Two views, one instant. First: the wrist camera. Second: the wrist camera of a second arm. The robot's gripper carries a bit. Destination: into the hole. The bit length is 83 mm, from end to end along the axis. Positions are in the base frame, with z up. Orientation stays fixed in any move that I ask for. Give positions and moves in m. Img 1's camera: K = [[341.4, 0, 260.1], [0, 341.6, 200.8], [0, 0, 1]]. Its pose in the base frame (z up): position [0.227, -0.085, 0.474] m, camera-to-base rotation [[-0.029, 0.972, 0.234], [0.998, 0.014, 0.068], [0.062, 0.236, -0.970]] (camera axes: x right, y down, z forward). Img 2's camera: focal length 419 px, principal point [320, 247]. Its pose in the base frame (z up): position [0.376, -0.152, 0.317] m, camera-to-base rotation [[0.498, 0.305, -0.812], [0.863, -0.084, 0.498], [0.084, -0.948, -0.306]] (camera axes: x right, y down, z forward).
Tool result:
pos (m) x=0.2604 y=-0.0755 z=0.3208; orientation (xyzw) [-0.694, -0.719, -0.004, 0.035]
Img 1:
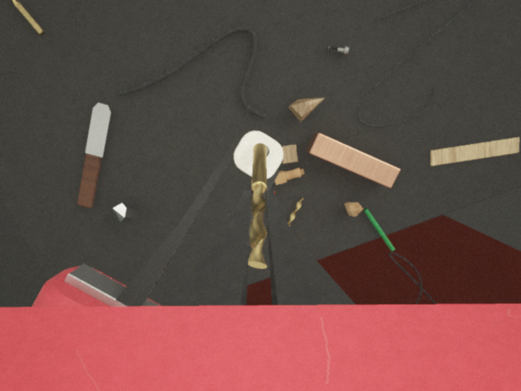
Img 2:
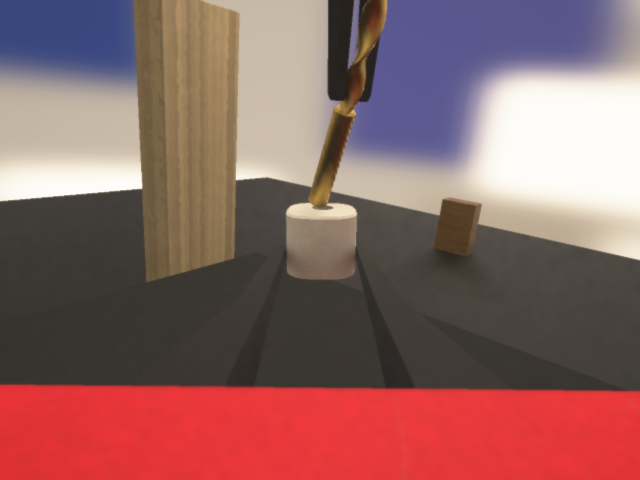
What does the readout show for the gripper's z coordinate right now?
0.3208 m

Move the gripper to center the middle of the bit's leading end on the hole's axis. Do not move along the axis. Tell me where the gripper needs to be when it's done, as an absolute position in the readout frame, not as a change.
x=0.2622 y=-0.0743 z=0.3210
